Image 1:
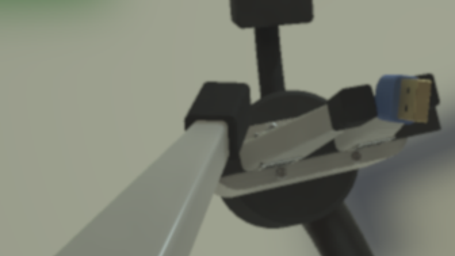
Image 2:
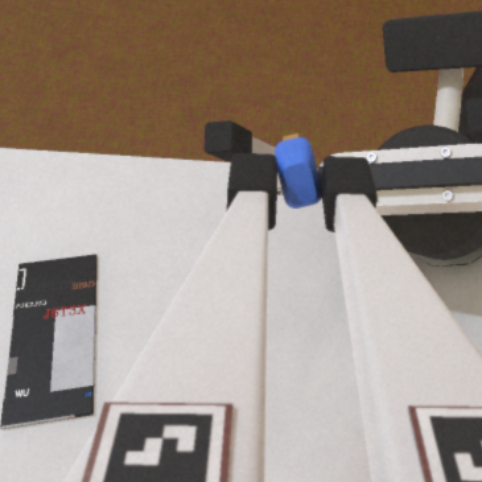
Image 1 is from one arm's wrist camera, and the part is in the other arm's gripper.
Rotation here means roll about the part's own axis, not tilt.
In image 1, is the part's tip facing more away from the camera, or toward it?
Toward
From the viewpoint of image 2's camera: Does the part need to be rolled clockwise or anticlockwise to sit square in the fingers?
Clockwise
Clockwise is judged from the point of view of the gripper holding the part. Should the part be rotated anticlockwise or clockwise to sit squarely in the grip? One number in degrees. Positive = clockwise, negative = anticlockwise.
15.7
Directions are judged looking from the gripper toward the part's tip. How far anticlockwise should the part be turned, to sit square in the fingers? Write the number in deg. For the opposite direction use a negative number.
-15.7
